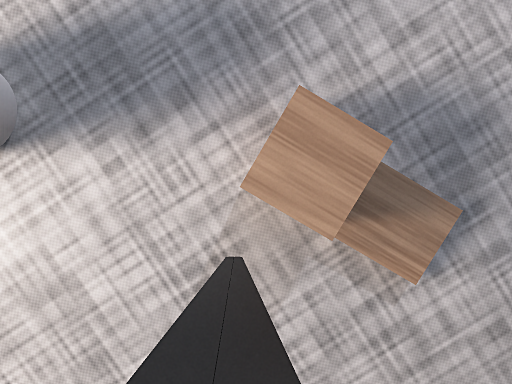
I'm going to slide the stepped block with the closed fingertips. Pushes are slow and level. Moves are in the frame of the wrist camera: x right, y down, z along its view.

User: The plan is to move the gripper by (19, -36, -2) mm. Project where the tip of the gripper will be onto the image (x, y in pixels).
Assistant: (274, 184)

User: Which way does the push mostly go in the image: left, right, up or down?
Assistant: up

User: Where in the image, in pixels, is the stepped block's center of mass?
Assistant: (326, 179)

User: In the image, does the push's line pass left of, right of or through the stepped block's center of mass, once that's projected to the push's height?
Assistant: Left of it

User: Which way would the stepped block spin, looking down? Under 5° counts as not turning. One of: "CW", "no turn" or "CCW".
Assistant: CW

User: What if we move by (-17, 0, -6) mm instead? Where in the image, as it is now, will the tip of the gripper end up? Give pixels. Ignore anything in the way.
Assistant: (195, 264)
